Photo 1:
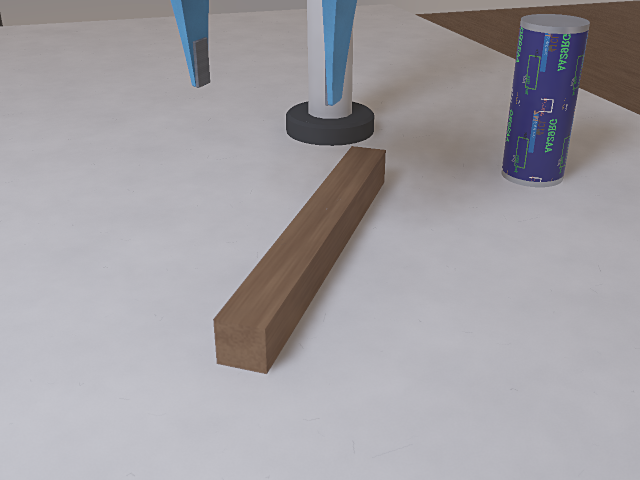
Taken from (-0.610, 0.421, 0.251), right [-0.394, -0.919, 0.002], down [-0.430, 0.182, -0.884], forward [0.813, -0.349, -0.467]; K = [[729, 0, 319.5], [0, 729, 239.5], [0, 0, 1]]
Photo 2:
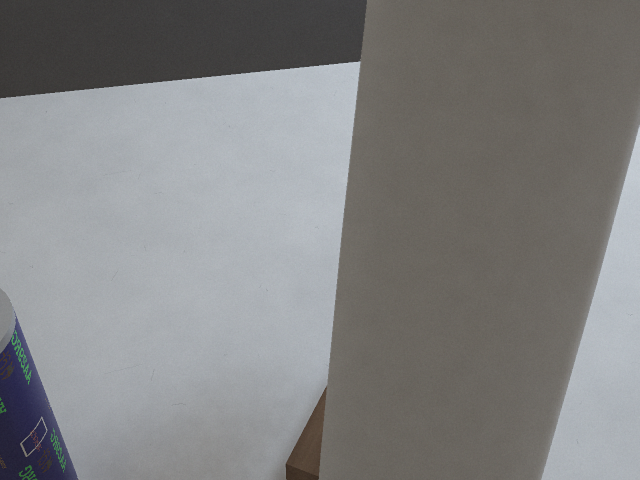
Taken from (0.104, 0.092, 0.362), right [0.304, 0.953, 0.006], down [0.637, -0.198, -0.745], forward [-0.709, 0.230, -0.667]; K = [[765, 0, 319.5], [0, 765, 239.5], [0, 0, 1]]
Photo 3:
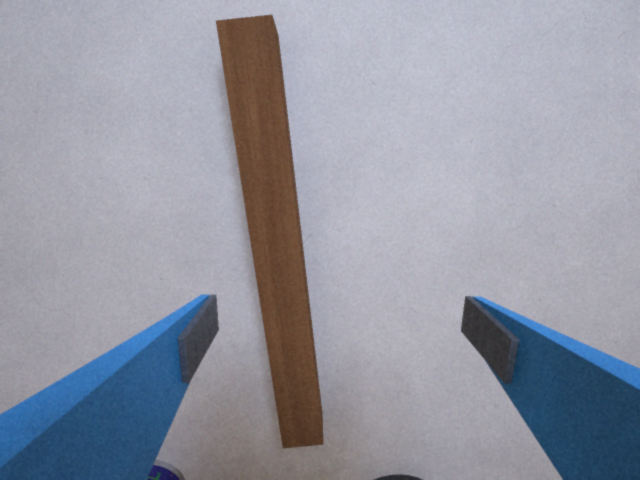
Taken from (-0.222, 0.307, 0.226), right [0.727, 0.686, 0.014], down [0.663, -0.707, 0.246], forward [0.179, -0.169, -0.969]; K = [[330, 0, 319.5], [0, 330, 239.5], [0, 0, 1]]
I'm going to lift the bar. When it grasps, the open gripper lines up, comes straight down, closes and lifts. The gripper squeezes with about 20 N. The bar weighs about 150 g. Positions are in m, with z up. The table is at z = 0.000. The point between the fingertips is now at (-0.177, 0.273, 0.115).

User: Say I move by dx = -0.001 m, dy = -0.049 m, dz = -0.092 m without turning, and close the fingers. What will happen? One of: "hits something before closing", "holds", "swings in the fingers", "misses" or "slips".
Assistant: holds

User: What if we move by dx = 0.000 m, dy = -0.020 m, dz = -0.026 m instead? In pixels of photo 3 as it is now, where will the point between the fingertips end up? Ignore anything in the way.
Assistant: (306, 315)

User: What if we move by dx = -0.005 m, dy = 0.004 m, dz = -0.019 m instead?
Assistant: (336, 277)

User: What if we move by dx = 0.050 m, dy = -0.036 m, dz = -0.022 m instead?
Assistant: (358, 406)

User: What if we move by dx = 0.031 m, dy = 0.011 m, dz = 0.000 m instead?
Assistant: (421, 344)
